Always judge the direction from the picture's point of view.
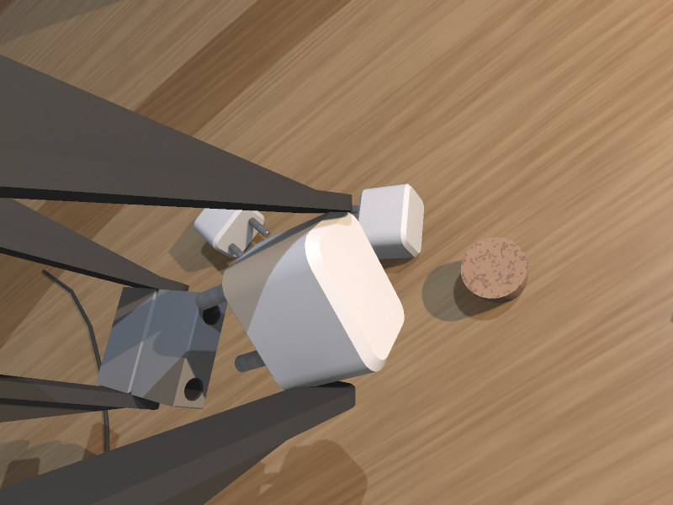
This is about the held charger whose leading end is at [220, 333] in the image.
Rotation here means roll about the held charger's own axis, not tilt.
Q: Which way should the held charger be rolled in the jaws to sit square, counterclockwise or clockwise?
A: Clockwise
